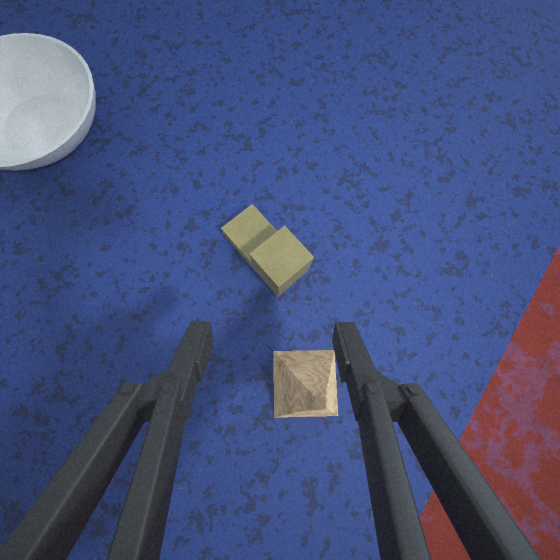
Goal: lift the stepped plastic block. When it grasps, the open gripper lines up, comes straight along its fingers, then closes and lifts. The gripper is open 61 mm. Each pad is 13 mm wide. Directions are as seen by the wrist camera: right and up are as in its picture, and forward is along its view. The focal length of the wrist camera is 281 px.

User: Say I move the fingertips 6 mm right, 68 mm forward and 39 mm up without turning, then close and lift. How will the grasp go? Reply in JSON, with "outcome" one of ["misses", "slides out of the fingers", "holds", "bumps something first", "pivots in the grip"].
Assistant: {"outcome": "holds"}

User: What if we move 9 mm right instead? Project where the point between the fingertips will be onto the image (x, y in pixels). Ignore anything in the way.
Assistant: (291, 331)

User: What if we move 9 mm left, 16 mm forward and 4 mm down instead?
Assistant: (258, 332)

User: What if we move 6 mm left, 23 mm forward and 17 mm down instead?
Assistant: (263, 353)

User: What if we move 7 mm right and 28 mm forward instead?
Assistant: (285, 323)

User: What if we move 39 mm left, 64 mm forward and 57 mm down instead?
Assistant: (221, 393)

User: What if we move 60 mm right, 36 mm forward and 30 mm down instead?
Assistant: (369, 368)

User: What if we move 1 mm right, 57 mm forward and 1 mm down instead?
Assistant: (276, 318)

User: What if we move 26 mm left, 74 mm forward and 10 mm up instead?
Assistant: (241, 300)
